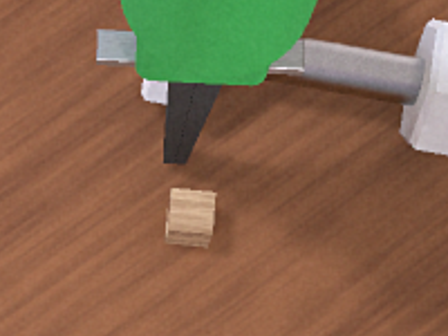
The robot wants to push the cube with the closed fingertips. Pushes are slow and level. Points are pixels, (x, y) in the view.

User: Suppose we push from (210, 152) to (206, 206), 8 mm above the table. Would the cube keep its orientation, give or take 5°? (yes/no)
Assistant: no
